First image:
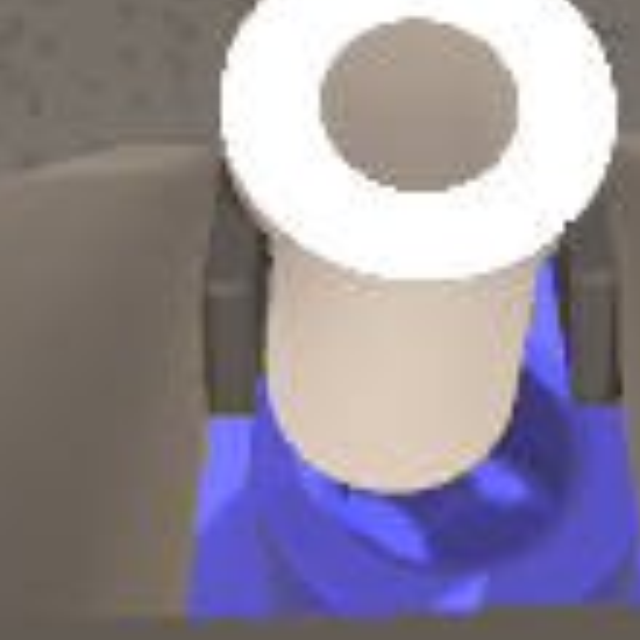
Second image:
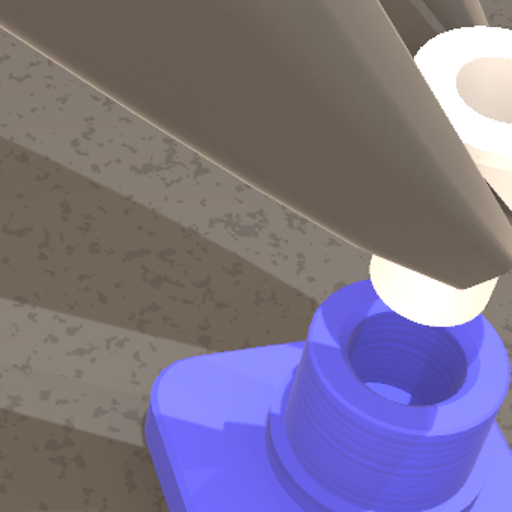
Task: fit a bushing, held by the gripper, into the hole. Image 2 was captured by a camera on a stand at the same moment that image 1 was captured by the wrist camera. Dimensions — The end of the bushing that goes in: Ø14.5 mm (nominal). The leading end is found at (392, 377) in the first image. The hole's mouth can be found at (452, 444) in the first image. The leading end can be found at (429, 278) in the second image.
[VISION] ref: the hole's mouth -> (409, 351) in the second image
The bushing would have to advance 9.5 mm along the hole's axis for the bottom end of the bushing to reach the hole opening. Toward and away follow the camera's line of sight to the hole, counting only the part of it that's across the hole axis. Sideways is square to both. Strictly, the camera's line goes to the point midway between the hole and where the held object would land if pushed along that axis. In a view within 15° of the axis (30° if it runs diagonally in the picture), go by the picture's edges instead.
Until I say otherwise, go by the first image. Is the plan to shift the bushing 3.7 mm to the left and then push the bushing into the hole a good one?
No. That move goes the wrong way. Swing the bushing's tail end 3° to the left, pivoting on its leading end. Shift the bushing 3.7 mm to the right. Then guide it straight in.
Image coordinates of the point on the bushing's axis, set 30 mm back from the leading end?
(417, 123)
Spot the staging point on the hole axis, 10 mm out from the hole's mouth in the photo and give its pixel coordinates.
(455, 375)
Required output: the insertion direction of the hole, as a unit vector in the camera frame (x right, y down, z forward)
[-0.05, 0.46, 0.89]
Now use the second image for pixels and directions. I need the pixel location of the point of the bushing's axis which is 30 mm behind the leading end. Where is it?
(498, 102)
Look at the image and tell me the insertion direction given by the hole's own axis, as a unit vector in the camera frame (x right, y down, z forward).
[-0.06, 0.70, 0.72]
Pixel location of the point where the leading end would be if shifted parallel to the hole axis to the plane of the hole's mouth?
(411, 328)
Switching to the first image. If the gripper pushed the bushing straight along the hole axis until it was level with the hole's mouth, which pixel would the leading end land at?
(392, 443)
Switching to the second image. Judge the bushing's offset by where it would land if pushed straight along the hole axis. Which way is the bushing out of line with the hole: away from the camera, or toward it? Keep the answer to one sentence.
It is out of line away from the camera.
